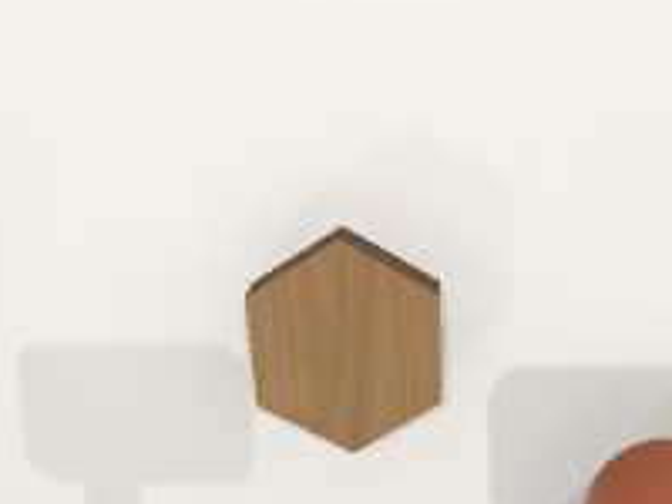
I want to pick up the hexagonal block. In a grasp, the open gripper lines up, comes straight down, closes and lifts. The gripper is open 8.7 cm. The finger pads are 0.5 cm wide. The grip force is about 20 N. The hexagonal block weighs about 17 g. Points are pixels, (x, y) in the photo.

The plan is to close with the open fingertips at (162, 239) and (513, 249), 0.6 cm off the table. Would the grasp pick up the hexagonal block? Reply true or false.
false
